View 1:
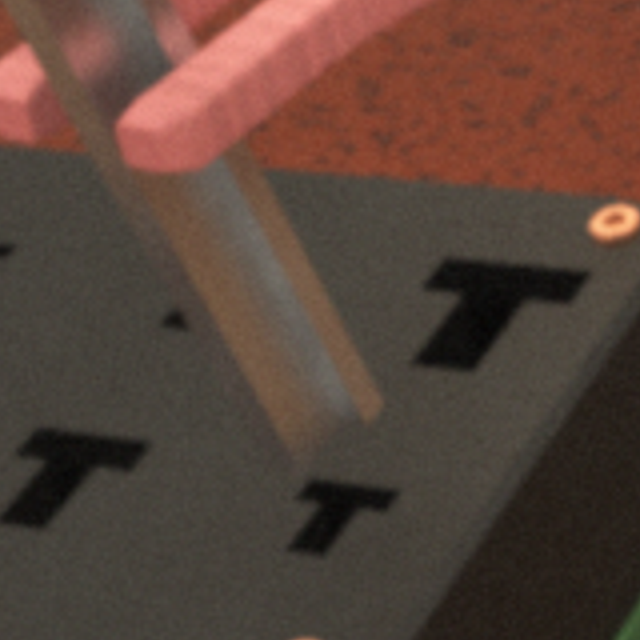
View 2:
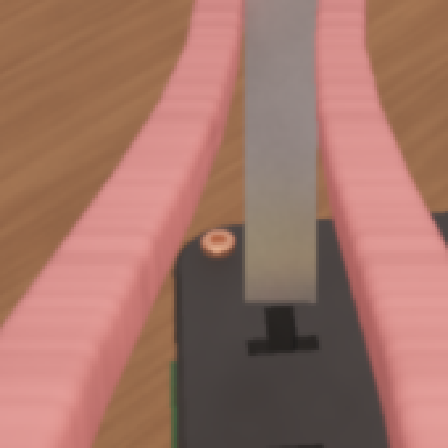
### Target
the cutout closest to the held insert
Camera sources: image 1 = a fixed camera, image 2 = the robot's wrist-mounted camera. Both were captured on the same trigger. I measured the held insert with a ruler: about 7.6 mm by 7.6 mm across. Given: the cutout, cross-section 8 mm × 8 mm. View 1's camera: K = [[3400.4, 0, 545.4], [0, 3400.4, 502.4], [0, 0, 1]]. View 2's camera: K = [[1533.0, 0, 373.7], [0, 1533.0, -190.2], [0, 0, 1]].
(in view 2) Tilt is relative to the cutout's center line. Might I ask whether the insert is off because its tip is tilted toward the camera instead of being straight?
Yes

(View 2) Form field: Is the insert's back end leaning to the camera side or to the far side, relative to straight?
The back end leans 11° to the far side.

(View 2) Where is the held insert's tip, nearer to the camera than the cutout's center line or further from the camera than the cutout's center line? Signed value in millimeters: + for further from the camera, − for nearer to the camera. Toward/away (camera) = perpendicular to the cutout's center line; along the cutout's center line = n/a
-1

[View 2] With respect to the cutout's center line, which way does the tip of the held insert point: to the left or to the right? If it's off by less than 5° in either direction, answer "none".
none

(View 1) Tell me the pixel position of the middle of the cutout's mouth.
(330, 518)

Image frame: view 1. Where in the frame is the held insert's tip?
(314, 432)

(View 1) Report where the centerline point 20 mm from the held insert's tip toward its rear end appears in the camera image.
(208, 240)

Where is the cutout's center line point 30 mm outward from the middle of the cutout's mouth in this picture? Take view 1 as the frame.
(214, 179)

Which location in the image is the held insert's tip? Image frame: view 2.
(282, 285)

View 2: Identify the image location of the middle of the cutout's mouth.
(281, 329)

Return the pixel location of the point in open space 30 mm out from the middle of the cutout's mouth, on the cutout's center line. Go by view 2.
(283, 98)

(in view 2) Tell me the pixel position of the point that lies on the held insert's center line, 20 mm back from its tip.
(282, 113)

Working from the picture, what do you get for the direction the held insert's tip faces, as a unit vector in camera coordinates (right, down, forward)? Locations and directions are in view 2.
[-0.01, 0.98, 0.17]

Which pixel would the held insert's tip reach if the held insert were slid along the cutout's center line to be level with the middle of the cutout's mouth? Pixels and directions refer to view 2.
(281, 336)

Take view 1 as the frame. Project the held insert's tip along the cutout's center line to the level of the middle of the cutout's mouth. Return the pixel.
(339, 507)
